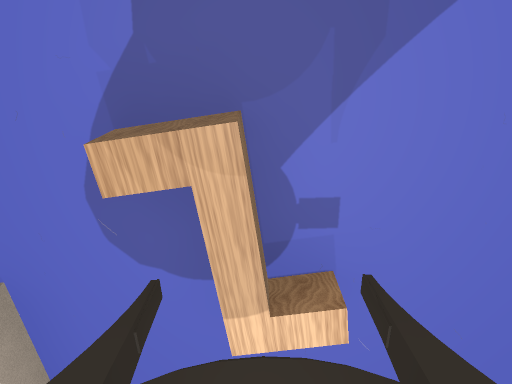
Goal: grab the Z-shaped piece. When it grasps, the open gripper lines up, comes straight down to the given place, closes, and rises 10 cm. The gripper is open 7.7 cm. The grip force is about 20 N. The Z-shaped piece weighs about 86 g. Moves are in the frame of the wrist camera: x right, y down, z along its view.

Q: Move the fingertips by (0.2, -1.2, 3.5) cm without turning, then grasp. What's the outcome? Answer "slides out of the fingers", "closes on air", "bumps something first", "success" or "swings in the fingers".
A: success

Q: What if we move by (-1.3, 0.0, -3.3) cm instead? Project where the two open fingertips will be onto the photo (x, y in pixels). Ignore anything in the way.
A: (82, 322) and (354, 316)

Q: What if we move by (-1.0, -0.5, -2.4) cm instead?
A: (107, 296) and (356, 290)

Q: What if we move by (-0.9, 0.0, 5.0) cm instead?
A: (172, 260) and (314, 256)

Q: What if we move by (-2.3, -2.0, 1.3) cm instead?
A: (117, 232) and (297, 227)

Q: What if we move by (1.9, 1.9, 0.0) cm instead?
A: (210, 336) and (411, 332)

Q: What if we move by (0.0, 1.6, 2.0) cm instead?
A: (174, 310) and (346, 305)
